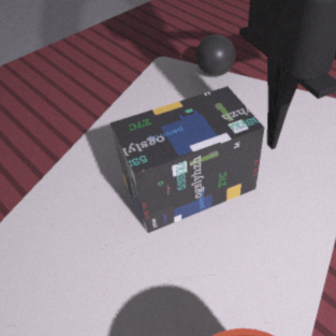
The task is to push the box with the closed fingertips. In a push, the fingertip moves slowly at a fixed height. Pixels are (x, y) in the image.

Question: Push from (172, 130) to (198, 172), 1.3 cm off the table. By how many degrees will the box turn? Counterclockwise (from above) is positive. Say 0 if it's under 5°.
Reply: -20

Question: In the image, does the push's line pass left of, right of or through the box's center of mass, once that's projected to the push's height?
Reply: Right of it

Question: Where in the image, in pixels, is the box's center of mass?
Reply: (188, 158)

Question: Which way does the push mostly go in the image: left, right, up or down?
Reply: down
